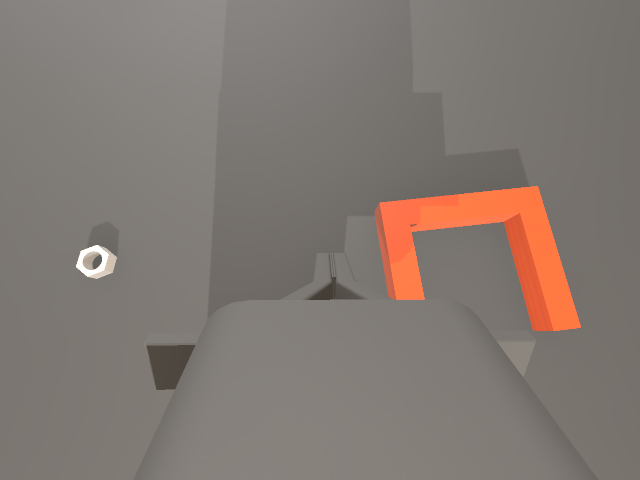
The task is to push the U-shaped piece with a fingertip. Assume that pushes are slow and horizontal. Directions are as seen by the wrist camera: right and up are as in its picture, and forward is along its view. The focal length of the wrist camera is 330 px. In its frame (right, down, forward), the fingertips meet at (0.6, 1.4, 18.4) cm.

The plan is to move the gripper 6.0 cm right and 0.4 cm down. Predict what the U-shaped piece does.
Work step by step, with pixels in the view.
The push goes from (330, 265) to (438, 272).
In the view, it goes mostly right.
The center of mass is at (465, 249).
The push's line passes below the center of mass.
Pushing right, below the center of mass, turns it counterclockwise.
Answer: It slides, and turns counterclockwise by about 10° (seen from above).
